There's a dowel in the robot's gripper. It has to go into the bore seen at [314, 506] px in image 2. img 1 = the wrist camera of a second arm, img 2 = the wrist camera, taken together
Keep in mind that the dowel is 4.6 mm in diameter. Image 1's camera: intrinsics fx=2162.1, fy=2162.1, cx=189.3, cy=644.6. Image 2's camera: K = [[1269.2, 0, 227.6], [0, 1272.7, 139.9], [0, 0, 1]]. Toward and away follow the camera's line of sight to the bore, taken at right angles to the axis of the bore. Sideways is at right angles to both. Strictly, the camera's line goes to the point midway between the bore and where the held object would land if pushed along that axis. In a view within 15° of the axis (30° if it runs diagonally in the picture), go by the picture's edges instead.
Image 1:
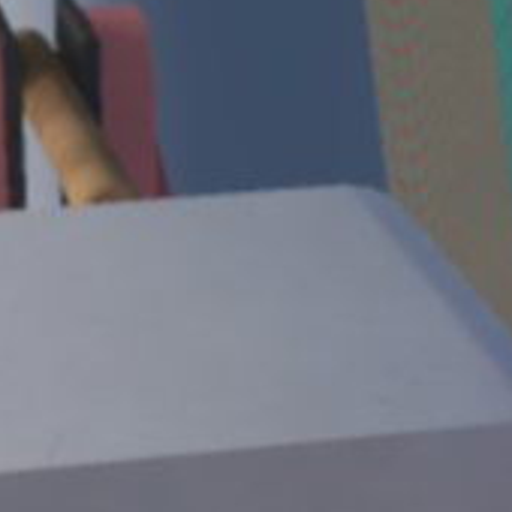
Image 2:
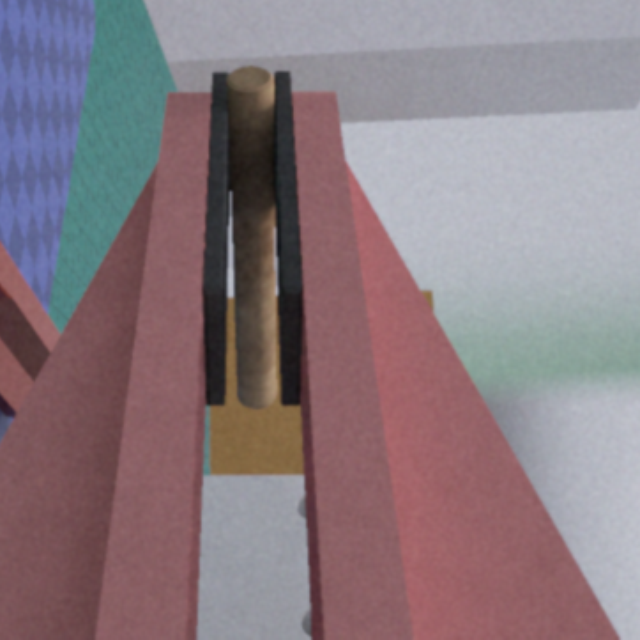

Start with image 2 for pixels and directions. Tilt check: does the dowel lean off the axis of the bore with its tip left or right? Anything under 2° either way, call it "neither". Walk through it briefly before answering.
Tip at (256, 396)
30 mm back along its center line: (252, 194)
If it were straight, that would be at (255, 188)
The difference has a component of 2.5 px left
At about 9.56 px/mm, that's 2.5 / 9.56 = 0.3 mm
Its rear end leans asin(0.3 / 30) = 1° that way, so its tip points right
Answer: neither

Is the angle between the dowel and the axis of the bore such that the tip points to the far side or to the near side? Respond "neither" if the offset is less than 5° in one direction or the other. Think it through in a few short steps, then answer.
Tip at (256, 396)
30 mm back along its center line: (252, 194)
If it were straight, that would be at (255, 188)
The difference has a component of 6.1 px to the near side
At about 5.59 px/mm, that's 6.1 / 5.59 = 1.1 mm
Its rear end leans asin(1.1 / 30) = 2° that way, so its tip points to the far side
Answer: neither

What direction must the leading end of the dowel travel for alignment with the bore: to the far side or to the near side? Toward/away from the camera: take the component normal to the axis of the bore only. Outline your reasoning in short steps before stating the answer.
Image 2: tip at (256, 396), bore at (314, 506)
Image 1: tip at (114, 217), bore at (63, 301)
Let g be the gap along the axis, d the offset away from image 2's camera, and s the offset to the right in image 2
s ≈ -7.4 mm
In image 2 it looks 12.1 mm out along the axis: 0.65 g + 0.76 d + 0.02 s = 12.1
In image 1 it looks 3.9 mm out along the axis: 0.41 g + 0.87 d + 0.28 s = 3.9
Solving: g = 24.1 mm, d = -4.5 mm
Answer: far side

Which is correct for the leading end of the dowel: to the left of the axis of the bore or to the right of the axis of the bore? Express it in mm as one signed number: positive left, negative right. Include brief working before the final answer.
Tip at (256, 396), bore at (314, 506)
Gap along the axis ≈ 24.2 mm
Pushed straight in, it lands at (257, 533)
Its miss has a component of 56.8 px left
Scale that way ≈ 7.72 px/mm
Offset = 56.8 / 7.72 = 7.4 mm
Answer: 7.4
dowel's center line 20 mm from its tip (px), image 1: (69, 134)
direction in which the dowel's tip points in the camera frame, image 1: [0.20, 0.49, -0.85]
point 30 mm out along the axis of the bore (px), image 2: (319, 333)
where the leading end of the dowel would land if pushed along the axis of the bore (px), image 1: (189, 359)
